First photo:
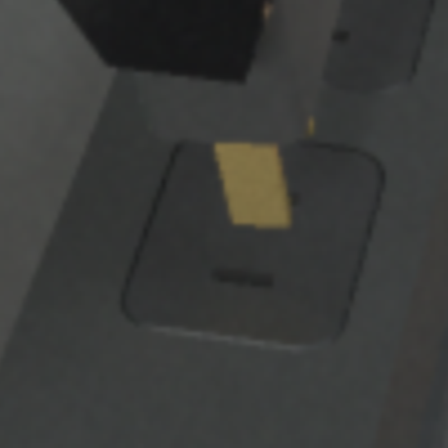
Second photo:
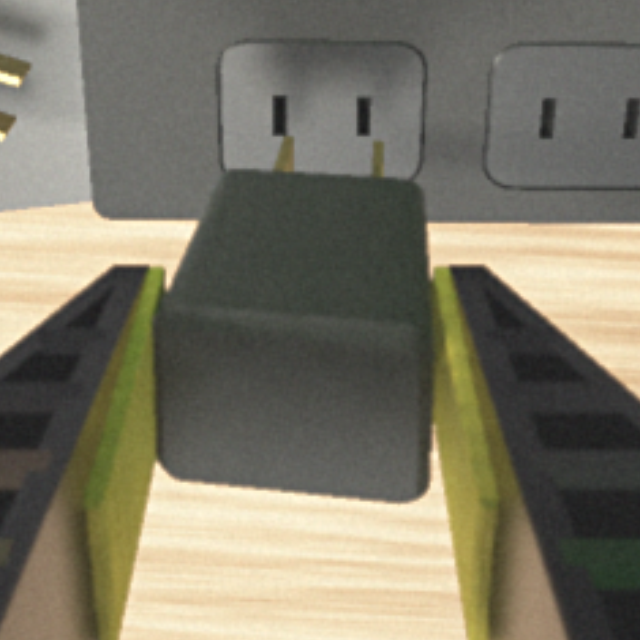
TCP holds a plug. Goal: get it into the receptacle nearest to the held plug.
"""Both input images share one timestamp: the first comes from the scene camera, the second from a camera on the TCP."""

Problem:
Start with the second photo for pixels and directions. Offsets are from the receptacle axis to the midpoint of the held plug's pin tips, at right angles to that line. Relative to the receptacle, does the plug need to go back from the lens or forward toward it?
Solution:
Forward toward the lens, 1.9 mm.

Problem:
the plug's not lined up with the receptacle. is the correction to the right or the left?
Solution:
to the left

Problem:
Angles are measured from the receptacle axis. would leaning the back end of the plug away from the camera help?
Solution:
yes

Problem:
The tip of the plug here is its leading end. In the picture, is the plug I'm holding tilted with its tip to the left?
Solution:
No
